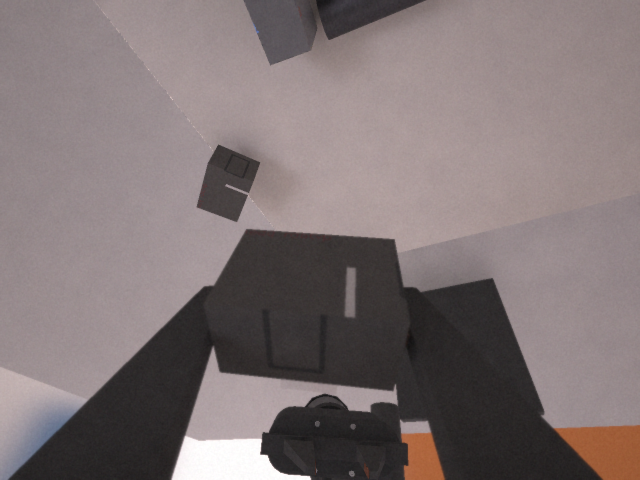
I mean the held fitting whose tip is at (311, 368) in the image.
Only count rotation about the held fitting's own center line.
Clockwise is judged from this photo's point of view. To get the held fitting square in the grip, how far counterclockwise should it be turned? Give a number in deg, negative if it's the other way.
7
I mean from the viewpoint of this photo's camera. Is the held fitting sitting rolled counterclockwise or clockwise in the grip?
clockwise
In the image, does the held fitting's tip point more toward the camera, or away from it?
away
